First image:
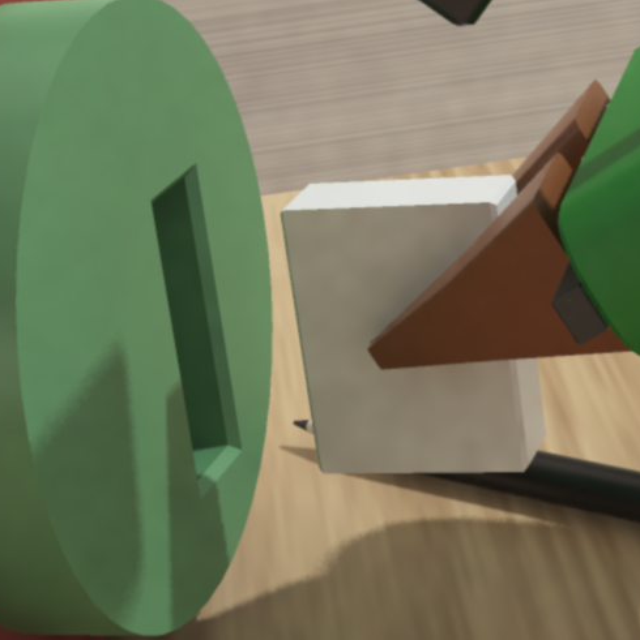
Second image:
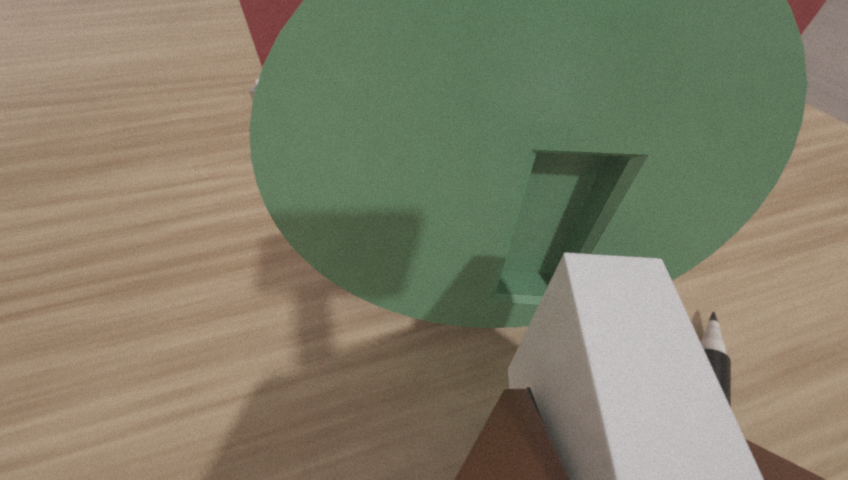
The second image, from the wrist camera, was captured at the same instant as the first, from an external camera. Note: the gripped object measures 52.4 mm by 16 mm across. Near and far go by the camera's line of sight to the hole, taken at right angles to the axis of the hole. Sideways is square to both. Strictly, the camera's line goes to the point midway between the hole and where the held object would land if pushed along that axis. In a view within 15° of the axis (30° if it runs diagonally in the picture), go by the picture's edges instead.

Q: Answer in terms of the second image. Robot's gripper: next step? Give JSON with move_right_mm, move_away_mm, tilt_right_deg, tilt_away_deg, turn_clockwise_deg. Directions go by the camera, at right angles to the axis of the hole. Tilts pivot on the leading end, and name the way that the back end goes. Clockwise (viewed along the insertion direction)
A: {"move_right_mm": 0.2, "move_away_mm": -0.2, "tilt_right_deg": 0, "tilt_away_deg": 0, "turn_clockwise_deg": 0}

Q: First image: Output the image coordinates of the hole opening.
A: [198, 330]

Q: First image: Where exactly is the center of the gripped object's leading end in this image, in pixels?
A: [311, 329]

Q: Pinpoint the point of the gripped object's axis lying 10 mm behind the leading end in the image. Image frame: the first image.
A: [361, 327]

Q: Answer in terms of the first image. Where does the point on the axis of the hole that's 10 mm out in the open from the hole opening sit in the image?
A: [247, 329]

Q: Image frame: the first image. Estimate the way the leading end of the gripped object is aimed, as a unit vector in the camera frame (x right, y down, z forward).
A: [-0.96, 0.03, 0.28]

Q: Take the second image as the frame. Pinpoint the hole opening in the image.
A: [549, 246]

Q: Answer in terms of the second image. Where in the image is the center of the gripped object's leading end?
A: [564, 324]

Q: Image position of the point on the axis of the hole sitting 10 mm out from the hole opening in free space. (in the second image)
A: [555, 276]

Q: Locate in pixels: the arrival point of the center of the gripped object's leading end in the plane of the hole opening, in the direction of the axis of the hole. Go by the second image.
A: [548, 246]

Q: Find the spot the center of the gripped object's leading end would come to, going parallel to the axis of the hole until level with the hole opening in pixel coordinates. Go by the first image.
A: [198, 331]
